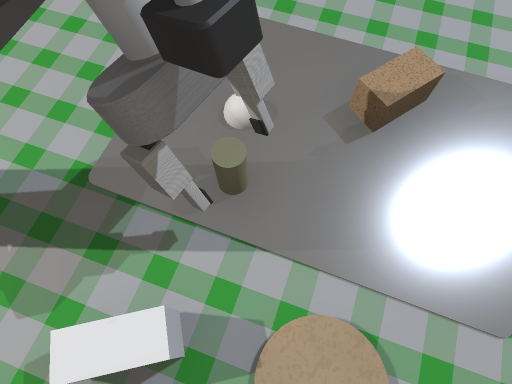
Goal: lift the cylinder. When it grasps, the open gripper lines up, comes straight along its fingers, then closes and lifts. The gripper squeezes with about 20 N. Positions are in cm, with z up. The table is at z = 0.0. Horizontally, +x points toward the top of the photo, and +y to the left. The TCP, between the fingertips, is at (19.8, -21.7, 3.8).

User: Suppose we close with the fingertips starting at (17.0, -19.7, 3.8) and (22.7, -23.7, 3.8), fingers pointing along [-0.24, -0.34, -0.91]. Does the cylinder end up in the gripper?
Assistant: Yes.
